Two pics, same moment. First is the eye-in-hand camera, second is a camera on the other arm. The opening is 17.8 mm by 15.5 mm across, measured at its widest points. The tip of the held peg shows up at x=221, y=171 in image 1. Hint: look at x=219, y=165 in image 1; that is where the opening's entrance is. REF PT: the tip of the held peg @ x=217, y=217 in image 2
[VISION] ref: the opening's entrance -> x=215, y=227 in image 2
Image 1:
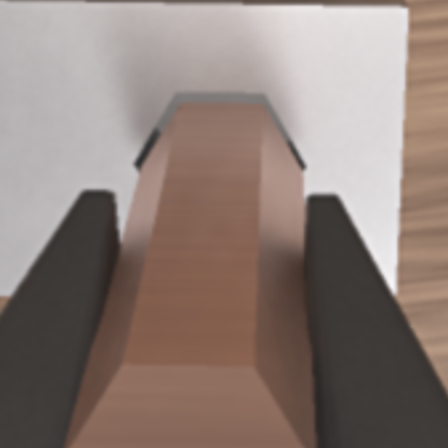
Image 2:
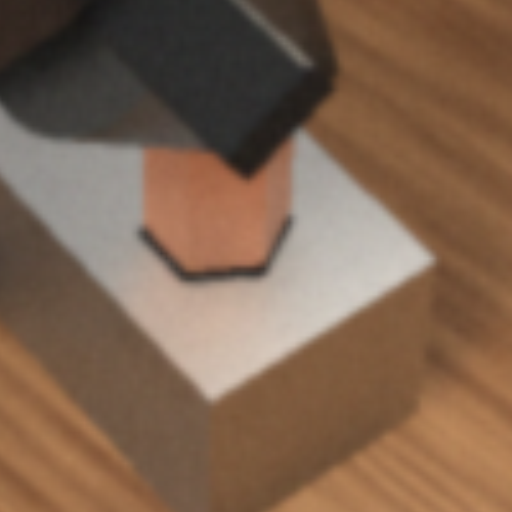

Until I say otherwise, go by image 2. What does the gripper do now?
It's lined up and straight, so guide it straight in.
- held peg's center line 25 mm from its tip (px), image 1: x=211, y=260
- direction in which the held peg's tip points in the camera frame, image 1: [0.01, -0.33, 0.94]
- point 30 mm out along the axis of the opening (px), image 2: x=219, y=46
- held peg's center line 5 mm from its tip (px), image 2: x=217, y=189
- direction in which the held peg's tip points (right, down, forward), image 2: [-0.05, 0.67, 0.74]
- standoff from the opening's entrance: 1.9 mm
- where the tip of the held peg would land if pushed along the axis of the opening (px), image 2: x=217, y=228
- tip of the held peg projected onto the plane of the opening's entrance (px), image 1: x=222, y=165
